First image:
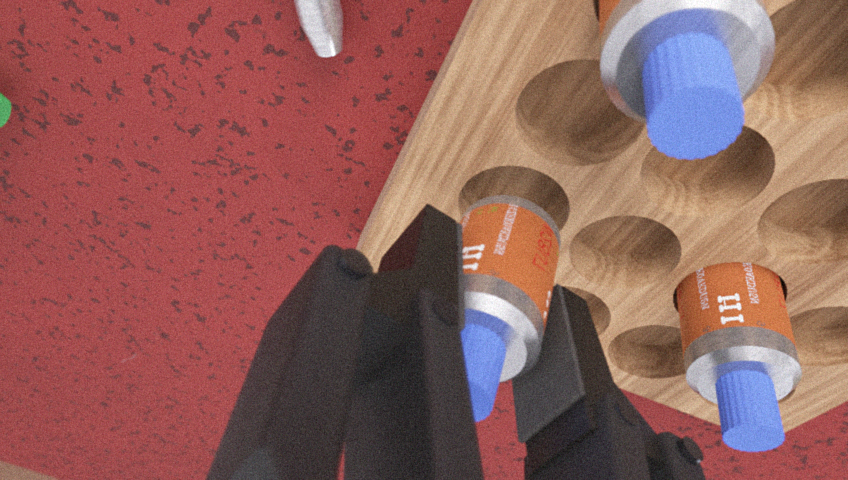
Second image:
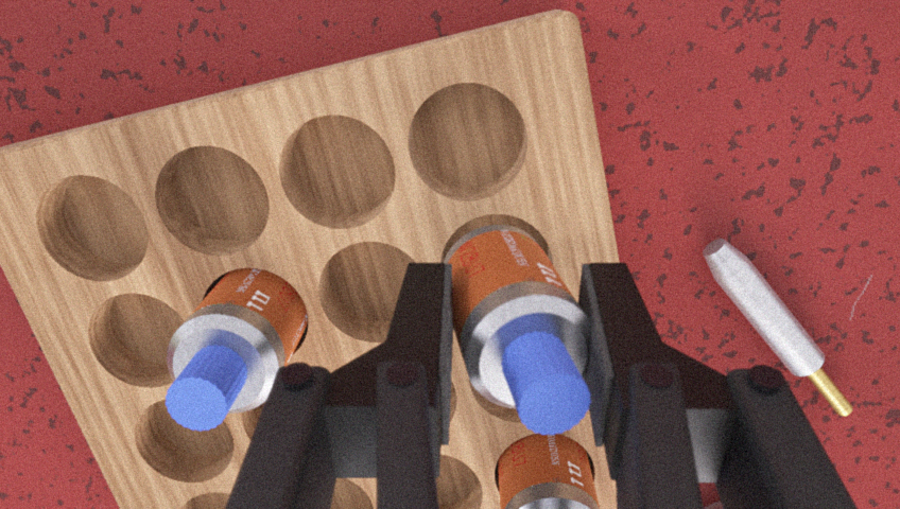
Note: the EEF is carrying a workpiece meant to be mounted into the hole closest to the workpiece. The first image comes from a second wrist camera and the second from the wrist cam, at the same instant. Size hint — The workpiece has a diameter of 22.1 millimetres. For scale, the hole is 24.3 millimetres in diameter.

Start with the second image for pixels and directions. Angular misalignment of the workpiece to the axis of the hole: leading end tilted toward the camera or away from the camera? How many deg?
toward, 5°
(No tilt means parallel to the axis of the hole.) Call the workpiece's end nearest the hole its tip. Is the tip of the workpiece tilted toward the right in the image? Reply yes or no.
no
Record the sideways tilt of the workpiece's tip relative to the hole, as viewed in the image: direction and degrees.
Left, 10°
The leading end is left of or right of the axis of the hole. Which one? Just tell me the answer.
left
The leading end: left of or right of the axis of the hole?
left
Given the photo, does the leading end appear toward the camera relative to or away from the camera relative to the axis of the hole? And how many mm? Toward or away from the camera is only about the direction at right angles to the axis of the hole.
toward, 2 mm
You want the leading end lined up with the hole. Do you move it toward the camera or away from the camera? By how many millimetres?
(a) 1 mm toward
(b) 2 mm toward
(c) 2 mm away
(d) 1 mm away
c
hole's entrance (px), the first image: (513, 208)
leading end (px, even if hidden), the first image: (509, 233)
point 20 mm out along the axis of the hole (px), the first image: (504, 277)
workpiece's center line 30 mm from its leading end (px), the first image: (480, 329)
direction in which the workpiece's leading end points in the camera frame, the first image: [0.28, -0.59, 0.76]
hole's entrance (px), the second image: (496, 267)
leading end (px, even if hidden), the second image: (491, 270)
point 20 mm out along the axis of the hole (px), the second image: (499, 306)
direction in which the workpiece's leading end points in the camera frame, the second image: [-0.15, -0.41, 0.90]
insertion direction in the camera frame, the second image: [0.03, -0.35, 0.94]
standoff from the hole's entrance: 6 mm
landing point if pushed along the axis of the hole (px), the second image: (491, 260)
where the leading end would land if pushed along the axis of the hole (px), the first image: (512, 214)
